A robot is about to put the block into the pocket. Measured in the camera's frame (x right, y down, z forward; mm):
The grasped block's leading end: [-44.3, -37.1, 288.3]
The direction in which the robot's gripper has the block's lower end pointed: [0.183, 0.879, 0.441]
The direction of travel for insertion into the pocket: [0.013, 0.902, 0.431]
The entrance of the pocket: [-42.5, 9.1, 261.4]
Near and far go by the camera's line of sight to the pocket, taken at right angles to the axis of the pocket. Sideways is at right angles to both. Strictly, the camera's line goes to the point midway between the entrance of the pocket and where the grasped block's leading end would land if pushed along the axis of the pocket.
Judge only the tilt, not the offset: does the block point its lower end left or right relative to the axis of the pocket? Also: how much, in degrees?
10 deg right
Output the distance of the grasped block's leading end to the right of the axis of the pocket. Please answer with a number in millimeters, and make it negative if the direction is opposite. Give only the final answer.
6.2
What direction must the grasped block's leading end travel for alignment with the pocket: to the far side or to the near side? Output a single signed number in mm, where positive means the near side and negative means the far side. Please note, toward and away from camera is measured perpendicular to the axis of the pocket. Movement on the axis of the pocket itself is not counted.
43.8
